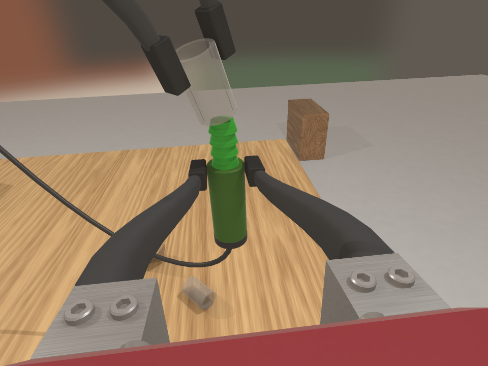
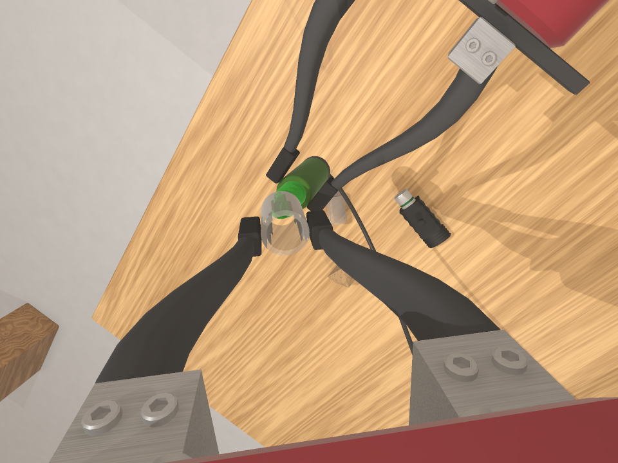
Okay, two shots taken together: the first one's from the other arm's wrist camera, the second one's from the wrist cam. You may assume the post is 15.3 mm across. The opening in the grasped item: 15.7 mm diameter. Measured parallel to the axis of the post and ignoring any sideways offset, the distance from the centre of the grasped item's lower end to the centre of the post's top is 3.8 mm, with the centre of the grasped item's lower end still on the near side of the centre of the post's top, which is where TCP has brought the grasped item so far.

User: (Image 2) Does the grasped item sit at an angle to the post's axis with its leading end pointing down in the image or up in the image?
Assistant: down
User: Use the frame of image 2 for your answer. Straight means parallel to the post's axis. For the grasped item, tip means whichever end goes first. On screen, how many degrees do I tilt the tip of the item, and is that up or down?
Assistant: 3°, up
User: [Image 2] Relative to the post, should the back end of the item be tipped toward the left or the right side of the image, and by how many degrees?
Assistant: Toward the left side, 21 degrees
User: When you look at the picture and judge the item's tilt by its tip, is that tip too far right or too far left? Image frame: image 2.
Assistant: The tip is too far left.
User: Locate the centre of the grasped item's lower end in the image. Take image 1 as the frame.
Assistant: (217, 113)
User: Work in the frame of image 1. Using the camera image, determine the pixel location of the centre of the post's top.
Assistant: (222, 119)
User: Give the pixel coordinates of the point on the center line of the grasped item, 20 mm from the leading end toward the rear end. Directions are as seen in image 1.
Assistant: (202, 76)
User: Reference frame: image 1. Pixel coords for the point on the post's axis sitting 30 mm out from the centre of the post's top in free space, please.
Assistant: (217, 55)
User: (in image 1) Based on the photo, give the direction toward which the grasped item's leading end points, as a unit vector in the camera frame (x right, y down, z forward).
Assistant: [0.27, 0.65, 0.71]
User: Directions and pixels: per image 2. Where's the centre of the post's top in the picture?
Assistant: (279, 208)
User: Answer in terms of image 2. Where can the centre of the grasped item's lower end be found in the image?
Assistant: (281, 210)
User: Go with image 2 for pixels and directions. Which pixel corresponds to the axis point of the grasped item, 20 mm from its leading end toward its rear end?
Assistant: (283, 223)
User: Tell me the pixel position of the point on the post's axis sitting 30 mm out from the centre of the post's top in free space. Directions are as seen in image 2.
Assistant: (257, 230)
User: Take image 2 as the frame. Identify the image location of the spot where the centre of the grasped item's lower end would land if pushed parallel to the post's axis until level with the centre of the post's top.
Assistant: (283, 208)
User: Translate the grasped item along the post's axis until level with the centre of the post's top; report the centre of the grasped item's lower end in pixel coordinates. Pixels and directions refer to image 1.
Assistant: (218, 120)
